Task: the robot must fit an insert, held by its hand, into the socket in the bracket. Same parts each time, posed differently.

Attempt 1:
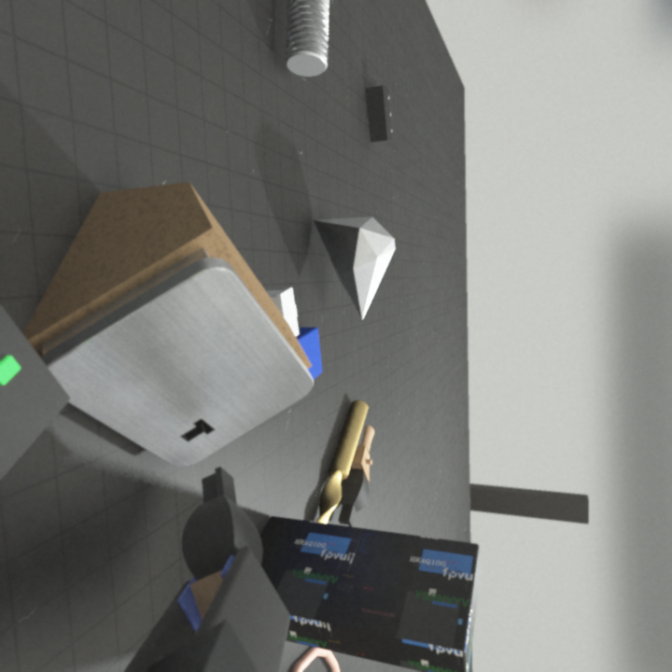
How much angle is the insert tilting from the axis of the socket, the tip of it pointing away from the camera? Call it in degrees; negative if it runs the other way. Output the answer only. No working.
4

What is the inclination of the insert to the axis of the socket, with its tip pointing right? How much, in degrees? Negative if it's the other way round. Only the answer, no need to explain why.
11

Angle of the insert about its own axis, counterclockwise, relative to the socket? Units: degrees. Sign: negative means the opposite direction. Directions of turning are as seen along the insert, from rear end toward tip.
0

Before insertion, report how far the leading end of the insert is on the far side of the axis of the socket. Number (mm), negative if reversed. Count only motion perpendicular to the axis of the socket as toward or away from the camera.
8.7
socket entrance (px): (196, 431)

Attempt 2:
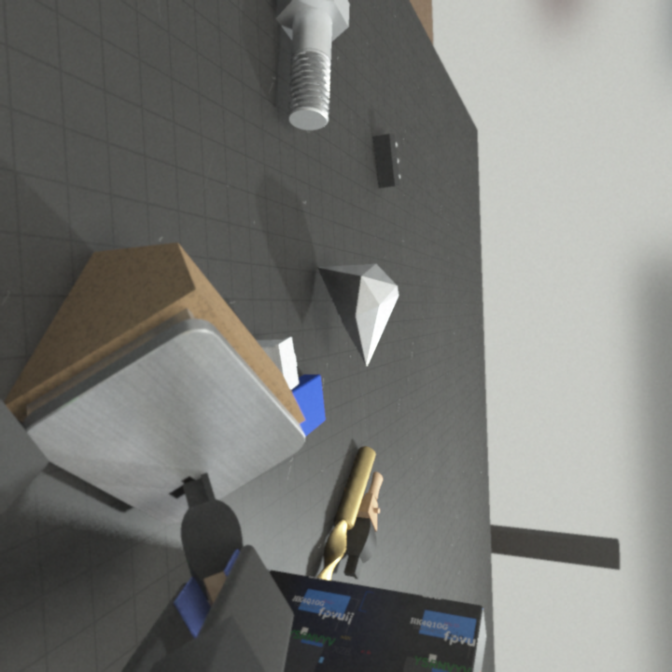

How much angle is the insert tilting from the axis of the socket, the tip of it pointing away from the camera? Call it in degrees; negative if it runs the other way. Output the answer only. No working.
0

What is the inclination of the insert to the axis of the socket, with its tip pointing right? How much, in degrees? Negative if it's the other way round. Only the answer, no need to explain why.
0

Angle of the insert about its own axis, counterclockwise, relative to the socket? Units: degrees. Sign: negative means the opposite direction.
-25

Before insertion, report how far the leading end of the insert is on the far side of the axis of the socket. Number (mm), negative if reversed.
-1.2
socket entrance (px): (184, 488)

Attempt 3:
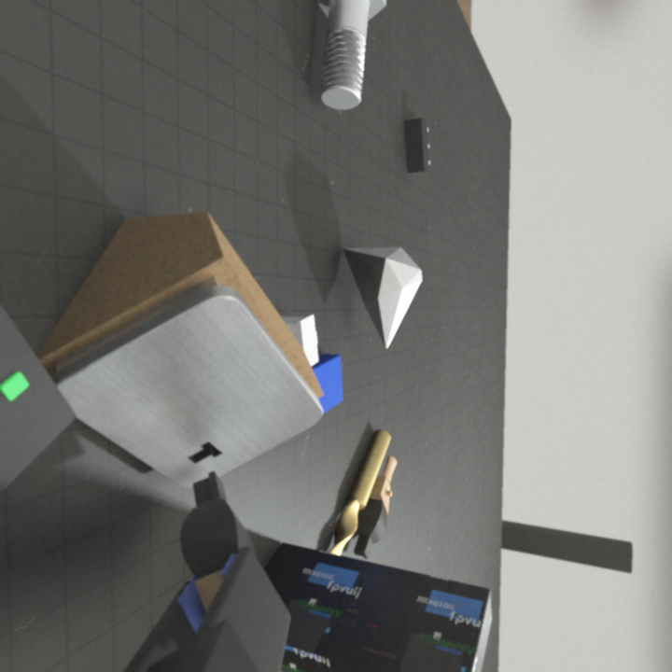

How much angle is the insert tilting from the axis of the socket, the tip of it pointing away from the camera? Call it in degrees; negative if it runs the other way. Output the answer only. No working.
3

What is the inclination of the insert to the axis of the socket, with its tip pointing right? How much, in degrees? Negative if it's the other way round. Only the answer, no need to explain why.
1

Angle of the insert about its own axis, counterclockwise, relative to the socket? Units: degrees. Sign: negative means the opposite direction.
-11

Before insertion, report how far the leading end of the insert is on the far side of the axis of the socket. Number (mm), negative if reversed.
3.9
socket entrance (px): (203, 454)

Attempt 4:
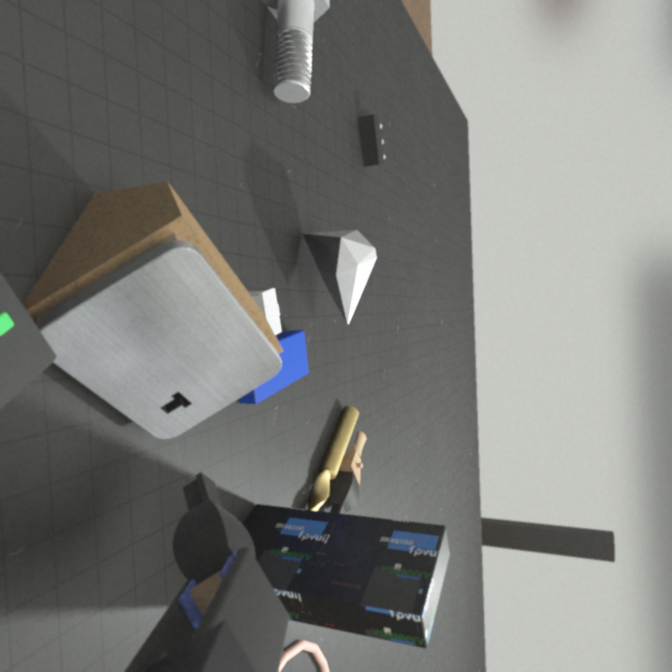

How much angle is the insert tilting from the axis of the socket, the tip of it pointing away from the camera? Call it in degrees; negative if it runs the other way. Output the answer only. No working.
0

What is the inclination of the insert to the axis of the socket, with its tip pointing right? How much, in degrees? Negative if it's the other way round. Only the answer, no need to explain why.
0

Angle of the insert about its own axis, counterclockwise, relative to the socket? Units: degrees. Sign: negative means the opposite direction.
0

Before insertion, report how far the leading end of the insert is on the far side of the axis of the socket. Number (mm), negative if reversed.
0.0
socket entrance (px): (174, 404)

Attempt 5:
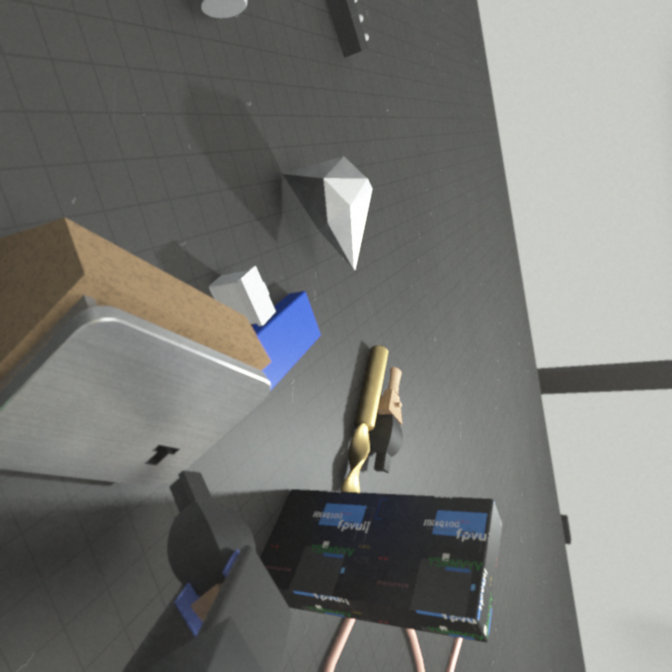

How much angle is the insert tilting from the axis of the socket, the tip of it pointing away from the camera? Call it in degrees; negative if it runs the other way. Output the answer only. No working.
-3

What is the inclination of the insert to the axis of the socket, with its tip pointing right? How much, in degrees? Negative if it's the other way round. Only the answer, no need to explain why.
-2

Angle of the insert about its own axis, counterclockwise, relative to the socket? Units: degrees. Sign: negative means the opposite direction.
-2

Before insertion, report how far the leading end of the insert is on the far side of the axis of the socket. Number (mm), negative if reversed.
-1.6
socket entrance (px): (160, 455)

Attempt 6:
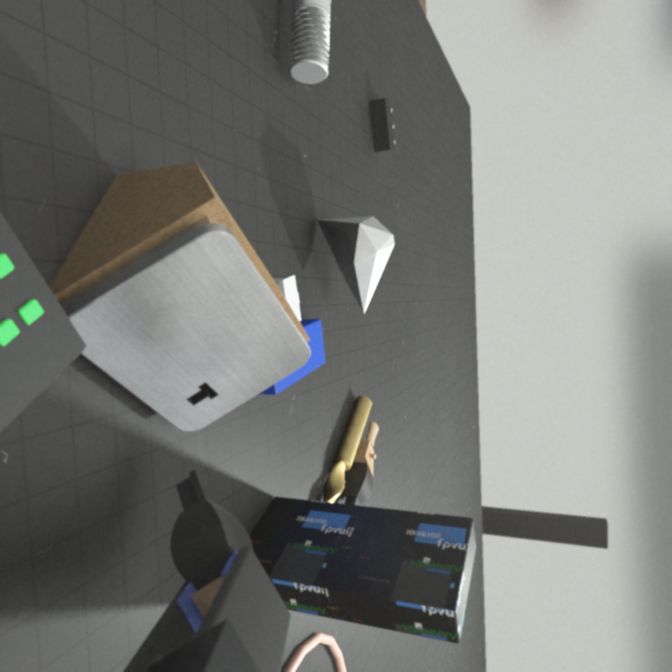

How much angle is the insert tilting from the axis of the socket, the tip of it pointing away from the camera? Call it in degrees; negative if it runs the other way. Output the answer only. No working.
-4

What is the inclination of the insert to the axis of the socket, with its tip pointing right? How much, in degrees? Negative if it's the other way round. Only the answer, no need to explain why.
-2

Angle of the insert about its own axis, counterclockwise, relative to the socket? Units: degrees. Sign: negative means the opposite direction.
0

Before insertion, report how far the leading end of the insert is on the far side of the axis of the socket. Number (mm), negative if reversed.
3.5
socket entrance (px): (201, 395)

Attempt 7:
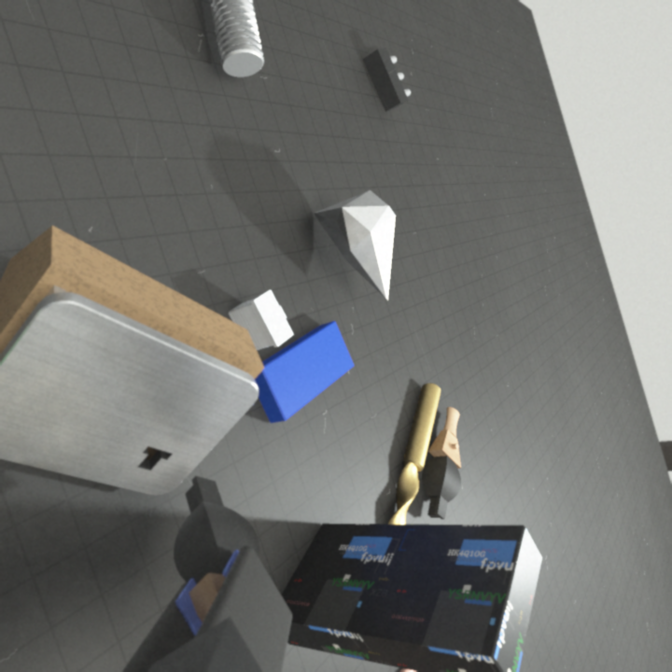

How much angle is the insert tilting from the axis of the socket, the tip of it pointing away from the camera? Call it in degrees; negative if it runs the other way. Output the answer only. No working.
-1

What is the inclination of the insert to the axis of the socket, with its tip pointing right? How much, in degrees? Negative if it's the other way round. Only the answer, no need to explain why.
-3

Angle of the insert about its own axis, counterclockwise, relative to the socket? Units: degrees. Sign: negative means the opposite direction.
-2

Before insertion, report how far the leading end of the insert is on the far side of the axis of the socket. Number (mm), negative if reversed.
4.7
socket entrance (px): (152, 459)

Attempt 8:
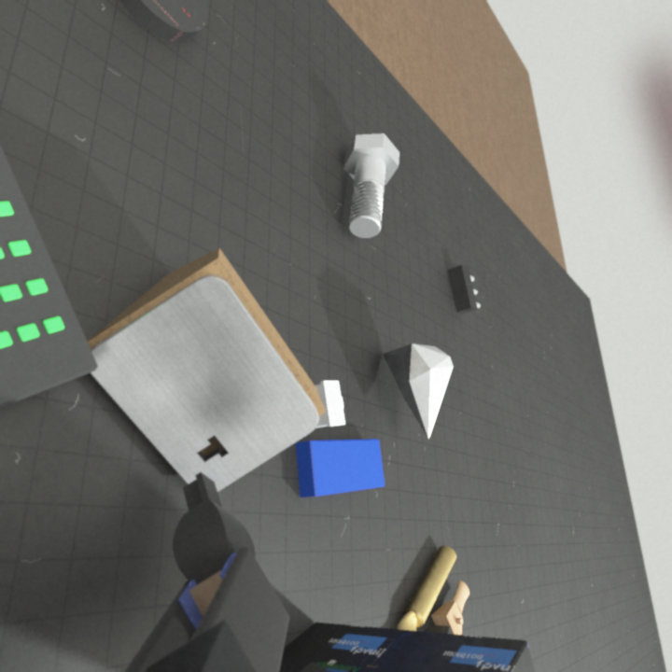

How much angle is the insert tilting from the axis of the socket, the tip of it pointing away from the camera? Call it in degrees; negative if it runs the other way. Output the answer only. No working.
-22

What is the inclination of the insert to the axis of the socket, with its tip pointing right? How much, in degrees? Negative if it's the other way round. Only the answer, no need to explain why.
-17

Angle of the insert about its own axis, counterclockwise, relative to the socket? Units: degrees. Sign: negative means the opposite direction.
-2

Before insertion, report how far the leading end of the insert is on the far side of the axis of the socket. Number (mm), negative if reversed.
-3.8
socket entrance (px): (211, 450)
